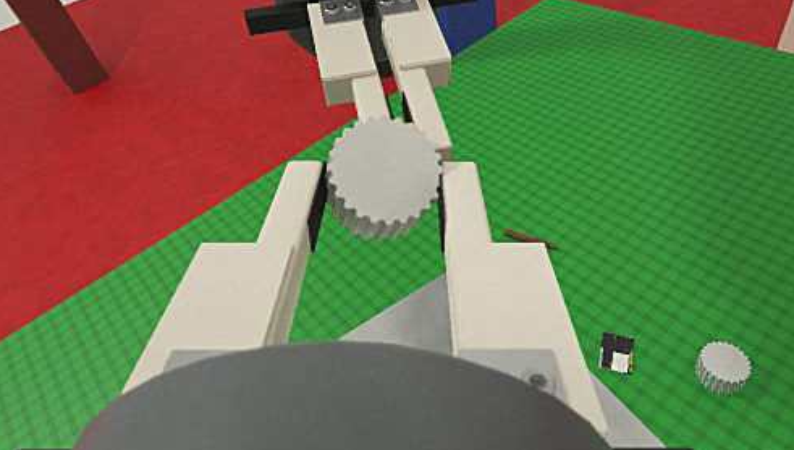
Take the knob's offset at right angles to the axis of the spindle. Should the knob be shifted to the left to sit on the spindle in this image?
No
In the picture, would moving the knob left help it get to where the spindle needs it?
No
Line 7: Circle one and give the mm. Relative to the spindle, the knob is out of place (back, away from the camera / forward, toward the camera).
Forward, toward the camera, 24.4 mm
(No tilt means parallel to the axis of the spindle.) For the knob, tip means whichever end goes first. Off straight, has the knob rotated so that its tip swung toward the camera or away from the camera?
Away from the camera
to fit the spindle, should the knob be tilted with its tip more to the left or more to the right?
right
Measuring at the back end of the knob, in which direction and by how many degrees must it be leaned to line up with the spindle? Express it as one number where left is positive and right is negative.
+7.7°
